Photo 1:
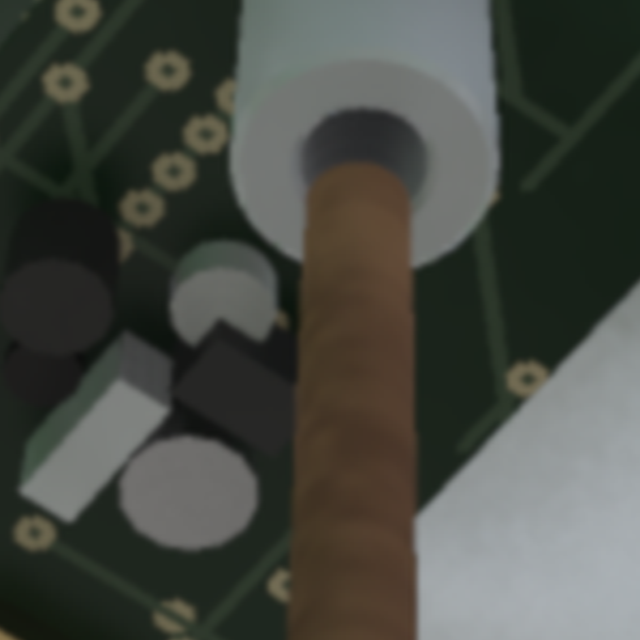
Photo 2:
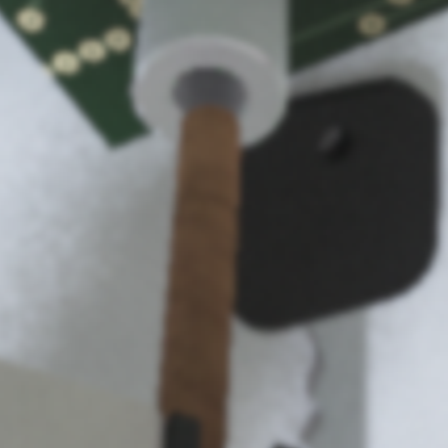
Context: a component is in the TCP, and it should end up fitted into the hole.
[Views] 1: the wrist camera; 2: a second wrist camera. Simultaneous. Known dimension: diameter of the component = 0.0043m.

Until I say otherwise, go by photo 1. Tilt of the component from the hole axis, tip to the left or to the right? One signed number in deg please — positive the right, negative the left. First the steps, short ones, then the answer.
Tip at [357, 207]
20 mm back along its center line: [354, 518]
If it were straight, that would be at [354, 520]
The difference has a component of 0.1 px to the right
At about 28.76 px/mm, that's 0.1 / 28.76 = 0.0 mm
Its rear end leans asin(0.0 / 20) = 0° that way
=> 0
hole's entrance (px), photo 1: [364, 167]
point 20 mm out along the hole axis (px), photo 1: [361, 465]
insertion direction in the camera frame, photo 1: [0.02, -0.39, 0.92]
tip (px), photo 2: [210, 127]
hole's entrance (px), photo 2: [208, 98]
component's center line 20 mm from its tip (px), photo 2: [196, 351]
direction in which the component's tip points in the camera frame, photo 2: [0.06, -0.56, 0.83]
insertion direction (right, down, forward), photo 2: [0.05, -0.56, 0.83]
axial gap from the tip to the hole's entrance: 3.0 mm
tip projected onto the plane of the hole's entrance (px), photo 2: [212, 99]
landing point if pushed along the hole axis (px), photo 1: [358, 168]
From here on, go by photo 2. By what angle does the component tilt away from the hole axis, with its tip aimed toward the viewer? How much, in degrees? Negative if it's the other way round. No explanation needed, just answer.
0
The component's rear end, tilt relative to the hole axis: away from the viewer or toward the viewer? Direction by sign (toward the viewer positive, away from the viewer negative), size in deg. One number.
0
